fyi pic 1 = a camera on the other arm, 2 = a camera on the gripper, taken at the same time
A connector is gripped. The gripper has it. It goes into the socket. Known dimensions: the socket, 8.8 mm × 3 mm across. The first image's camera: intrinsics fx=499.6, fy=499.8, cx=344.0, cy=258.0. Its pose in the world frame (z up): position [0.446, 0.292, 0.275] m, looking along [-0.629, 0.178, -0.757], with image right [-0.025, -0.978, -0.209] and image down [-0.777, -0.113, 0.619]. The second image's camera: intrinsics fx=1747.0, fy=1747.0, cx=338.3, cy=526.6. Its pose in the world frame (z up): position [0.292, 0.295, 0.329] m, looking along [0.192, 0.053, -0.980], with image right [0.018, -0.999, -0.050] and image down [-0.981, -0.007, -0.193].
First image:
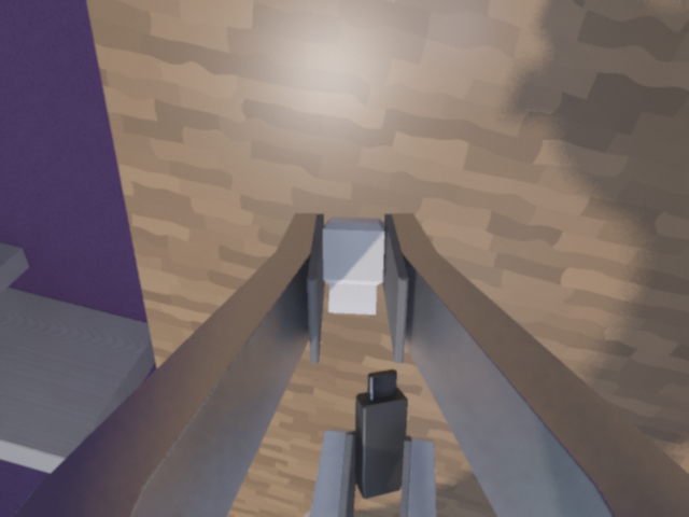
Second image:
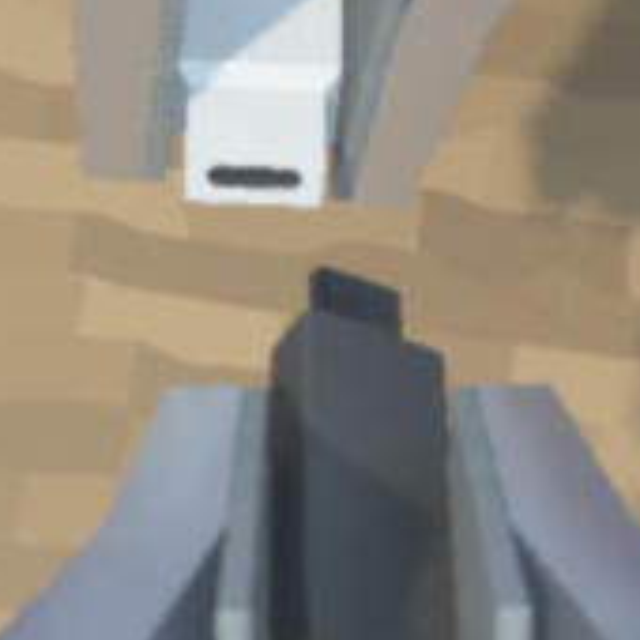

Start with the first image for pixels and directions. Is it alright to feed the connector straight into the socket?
No. Twist the connector 24° counterclockwise, as seen from its tail end. Move the connector 8 mm left and 5 mm away from the camera. Then guide it straight in.

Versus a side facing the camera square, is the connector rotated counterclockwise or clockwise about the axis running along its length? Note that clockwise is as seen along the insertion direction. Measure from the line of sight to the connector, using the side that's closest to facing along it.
clockwise

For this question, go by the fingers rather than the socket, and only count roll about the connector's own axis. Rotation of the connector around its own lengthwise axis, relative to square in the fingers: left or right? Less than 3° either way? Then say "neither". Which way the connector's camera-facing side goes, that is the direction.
right
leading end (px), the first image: (382, 372)
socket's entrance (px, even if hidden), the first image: (353, 308)
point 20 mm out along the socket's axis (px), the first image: (351, 376)
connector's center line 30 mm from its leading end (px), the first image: (379, 467)
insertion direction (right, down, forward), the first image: [0.01, -0.96, -0.29]
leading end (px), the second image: (355, 285)
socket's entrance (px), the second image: (254, 177)
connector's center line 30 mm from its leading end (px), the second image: (362, 597)
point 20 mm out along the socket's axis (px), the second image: (250, 353)
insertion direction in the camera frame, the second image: [-0.01, -0.84, 0.55]
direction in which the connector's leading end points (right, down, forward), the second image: [-0.01, -0.83, 0.55]
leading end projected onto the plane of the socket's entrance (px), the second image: (352, 146)
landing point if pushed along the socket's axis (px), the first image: (384, 316)
